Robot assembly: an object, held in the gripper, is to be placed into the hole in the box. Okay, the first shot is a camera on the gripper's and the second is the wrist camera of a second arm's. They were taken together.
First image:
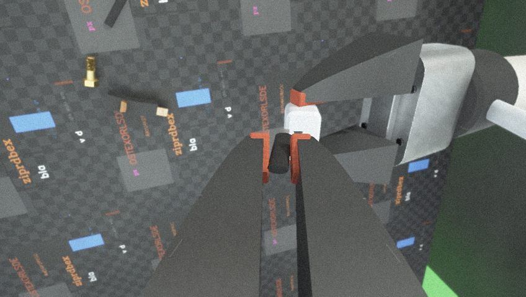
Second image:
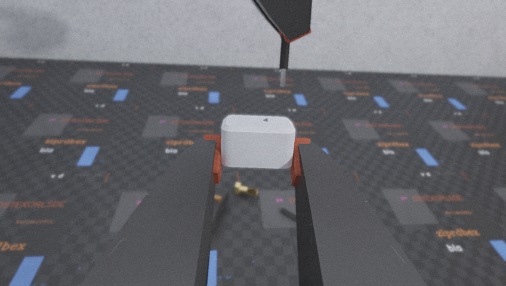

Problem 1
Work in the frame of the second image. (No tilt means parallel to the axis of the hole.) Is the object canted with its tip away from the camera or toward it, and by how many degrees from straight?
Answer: Tip toward the camera, 7°
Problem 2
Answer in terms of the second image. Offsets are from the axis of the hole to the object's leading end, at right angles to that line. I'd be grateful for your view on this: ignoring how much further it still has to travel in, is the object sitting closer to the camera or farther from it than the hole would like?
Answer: farther
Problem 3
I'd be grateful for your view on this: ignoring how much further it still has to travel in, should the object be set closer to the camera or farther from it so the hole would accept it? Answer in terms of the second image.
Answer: closer
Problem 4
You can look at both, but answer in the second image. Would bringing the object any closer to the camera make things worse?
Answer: No
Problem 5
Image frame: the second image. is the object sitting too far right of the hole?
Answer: yes
